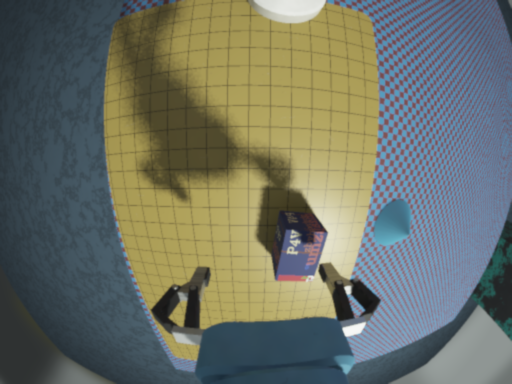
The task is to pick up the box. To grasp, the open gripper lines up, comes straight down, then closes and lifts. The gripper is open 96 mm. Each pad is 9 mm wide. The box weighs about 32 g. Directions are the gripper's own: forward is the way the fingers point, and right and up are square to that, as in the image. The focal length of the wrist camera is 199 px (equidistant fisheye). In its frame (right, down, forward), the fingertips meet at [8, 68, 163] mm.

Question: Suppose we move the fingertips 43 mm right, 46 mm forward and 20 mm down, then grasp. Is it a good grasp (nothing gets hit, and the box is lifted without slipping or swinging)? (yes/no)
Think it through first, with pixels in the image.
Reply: Open fingertips: [257, 258] and [338, 253]
Their height above the table: 27 mm
Way in: clear.
The fingers overlap it by 21 mm from their tips.
Width at the pads: 42 mm
Once gripped, the pads press on it head-on.
Weight: about 32 g
Center of mass: [296, 246], 14 mm horizontally from the middle of where it's gripped
The pads can hold that.
Answer: yes

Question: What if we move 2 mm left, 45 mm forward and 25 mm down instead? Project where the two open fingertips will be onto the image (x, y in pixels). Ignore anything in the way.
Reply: [218, 263] and [303, 261]

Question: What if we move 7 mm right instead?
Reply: [218, 271] and [325, 266]

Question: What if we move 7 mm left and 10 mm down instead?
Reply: [204, 278] and [310, 276]

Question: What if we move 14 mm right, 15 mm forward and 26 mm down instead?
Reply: [230, 282] and [323, 277]

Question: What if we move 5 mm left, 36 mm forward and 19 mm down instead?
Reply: [213, 263] and [301, 261]

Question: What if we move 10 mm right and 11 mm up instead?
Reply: [221, 261] and [331, 256]
